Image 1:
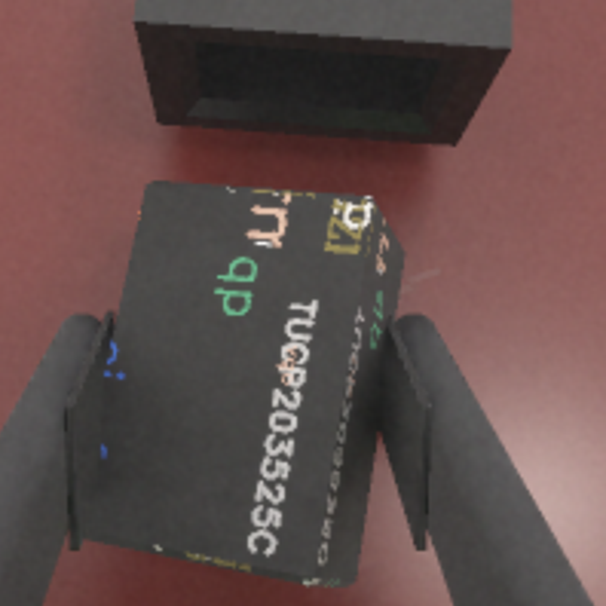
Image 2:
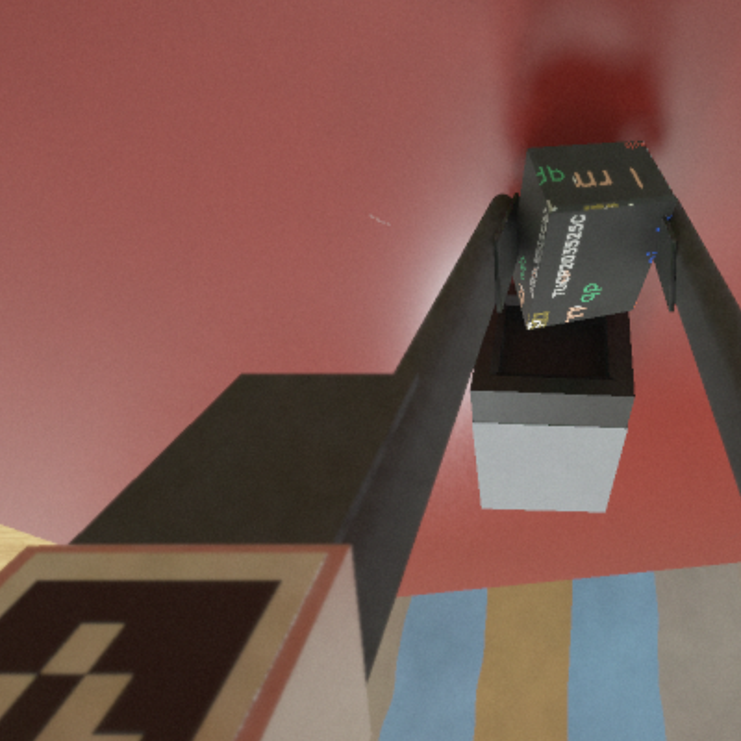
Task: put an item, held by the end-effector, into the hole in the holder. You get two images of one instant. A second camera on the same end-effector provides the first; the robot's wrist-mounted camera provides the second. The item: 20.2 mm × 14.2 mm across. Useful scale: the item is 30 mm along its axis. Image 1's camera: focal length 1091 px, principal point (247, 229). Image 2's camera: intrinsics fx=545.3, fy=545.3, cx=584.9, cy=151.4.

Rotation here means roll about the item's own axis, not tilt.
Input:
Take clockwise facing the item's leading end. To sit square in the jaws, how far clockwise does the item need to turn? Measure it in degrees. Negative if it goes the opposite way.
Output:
-18
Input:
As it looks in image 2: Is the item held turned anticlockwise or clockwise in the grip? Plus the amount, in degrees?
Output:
anticlockwise, 18 degrees
